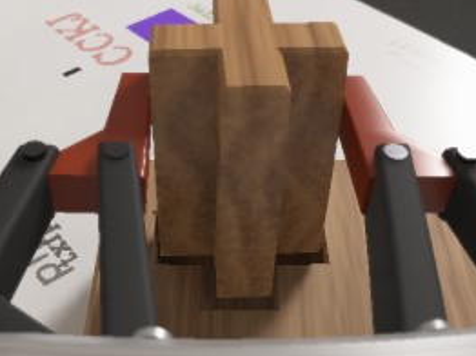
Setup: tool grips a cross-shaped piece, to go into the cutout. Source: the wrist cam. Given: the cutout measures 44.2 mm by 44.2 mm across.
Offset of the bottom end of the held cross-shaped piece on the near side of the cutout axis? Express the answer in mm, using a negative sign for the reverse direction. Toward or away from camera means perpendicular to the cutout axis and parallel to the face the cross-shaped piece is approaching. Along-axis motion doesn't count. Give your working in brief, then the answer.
Bottom at (239, 239), cutout at (237, 237)
Gap along the axis ≈ 1.0 mm
Pushed straight in, it lands at (238, 241)
Its miss has a component of 4.0 px to the near side
Scale that way ≈ 2.89 px/mm
Offset = 4.0 / 2.89 = 1.4 mm
So: 1.4

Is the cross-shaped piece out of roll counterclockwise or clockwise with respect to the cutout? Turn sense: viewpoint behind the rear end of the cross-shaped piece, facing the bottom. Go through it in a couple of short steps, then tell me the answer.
Across its bottom, its midline runs from (165, 240) to (311, 236)
Matched to the cutout, that would run from (165, 238) to (312, 238)
So it's rolled about 2° counterclockwise
So: counterclockwise

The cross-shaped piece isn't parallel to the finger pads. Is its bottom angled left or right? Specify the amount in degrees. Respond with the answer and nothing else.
2° right

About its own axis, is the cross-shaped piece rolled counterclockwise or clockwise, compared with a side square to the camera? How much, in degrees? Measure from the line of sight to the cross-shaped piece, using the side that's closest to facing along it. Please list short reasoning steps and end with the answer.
Across its bottom, its midline runs from (165, 240) to (311, 236)
Square to the camera, that would run from (165, 235) to (312, 242)
So it's rolled about 6° counterclockwise
So: 6° counterclockwise

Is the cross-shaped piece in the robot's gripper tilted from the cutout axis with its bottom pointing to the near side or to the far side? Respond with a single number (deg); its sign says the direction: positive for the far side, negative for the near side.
-3

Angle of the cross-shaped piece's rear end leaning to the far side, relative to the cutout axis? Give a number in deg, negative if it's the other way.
3

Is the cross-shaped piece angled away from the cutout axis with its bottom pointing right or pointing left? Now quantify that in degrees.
0°

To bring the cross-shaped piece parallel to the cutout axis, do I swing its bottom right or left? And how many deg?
0°

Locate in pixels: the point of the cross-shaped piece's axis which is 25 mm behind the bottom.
(242, 164)

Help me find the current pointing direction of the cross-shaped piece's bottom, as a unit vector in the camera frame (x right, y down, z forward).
[0.04, 0.83, 0.56]

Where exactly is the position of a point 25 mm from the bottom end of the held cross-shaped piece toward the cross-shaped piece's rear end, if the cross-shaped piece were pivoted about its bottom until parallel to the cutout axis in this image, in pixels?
(242, 168)

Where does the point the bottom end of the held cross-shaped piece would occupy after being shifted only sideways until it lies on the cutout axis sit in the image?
(238, 235)
